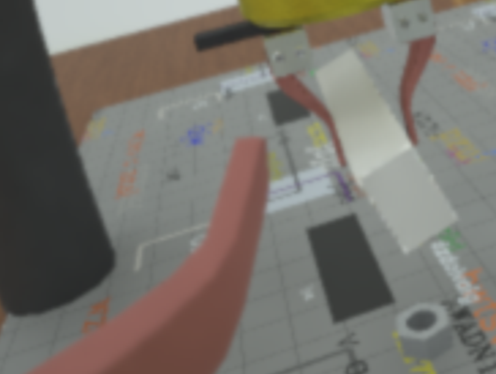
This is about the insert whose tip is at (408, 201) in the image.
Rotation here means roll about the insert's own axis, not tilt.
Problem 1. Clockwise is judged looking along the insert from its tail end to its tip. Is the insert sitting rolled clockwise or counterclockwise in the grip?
Clockwise
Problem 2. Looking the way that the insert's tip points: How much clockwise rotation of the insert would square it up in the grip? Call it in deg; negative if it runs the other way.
-18
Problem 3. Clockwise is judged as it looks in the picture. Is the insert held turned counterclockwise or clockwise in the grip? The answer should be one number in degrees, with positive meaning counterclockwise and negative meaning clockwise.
18
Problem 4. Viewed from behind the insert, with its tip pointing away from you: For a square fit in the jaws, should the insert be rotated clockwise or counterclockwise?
Counterclockwise
